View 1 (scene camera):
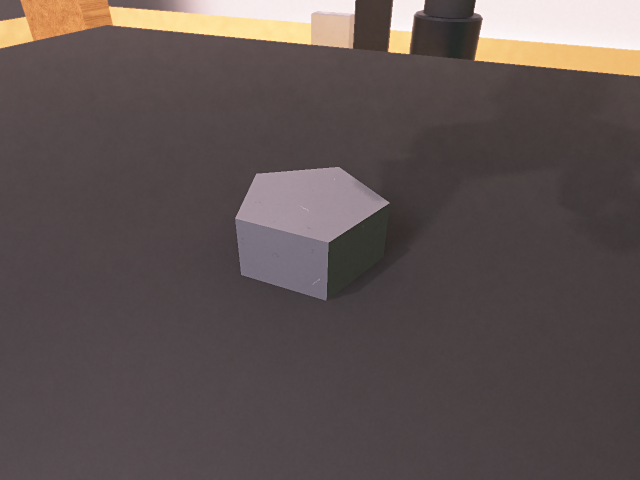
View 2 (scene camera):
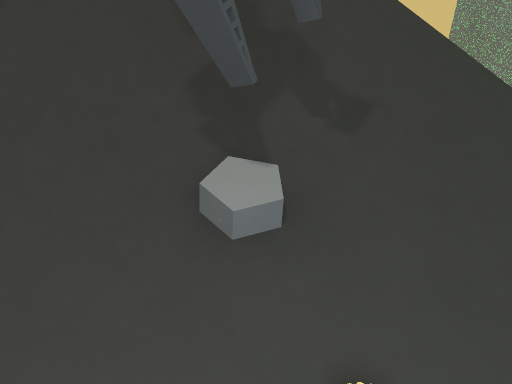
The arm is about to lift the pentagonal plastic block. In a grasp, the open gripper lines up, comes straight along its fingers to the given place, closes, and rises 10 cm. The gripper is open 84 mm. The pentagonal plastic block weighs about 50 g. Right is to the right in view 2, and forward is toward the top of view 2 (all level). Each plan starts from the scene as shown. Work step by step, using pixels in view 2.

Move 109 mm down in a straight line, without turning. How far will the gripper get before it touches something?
Path of the gripper's tip: (279, 49) to (269, 186)
Height above the table: 118 mm to 10 mm
After 91 mm, a finger hits the pentagonal plastic block at (228, 205).
Answer: About 91 mm

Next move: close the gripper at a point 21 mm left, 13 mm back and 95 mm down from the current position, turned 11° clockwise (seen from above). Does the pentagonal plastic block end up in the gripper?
Open fingertips: (198, 214) and (278, 154)
Their height above the table: 24 mm
Way in: clear.
The fingers overlap it by 5 mm from their tips.
They meet a corner or a slope.
That's too steep for friction to hold.
Answer: No
